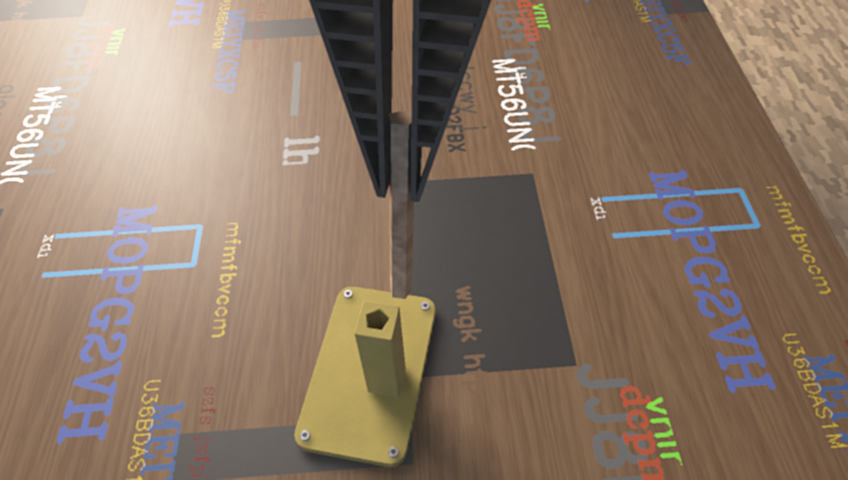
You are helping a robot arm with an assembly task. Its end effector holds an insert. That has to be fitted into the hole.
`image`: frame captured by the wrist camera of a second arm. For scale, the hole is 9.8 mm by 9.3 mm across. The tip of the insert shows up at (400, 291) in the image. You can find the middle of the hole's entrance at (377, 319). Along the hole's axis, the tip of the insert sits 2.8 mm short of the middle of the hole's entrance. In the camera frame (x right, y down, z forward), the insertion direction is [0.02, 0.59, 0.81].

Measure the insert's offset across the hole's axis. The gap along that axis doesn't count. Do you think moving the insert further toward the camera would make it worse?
No
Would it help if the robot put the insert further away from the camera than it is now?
No
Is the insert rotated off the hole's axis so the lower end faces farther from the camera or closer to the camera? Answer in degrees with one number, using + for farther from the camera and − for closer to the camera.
-9.5
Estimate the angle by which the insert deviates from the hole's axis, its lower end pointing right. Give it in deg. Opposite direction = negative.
-4.4
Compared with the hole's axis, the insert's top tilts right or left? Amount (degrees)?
Right, 4.4°
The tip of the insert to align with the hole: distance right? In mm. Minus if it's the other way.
-11
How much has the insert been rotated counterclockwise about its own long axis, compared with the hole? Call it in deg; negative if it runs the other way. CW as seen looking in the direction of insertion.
+2.2
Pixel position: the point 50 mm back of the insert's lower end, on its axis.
(401, 200)
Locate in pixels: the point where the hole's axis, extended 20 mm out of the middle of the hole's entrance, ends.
(373, 294)
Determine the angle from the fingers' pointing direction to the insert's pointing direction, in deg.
0.0°
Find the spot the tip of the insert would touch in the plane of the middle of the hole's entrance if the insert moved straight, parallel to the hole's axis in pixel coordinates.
(400, 294)
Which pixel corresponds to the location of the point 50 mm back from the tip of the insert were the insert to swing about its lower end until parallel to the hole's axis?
(393, 217)
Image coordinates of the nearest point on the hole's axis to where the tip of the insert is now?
(376, 316)
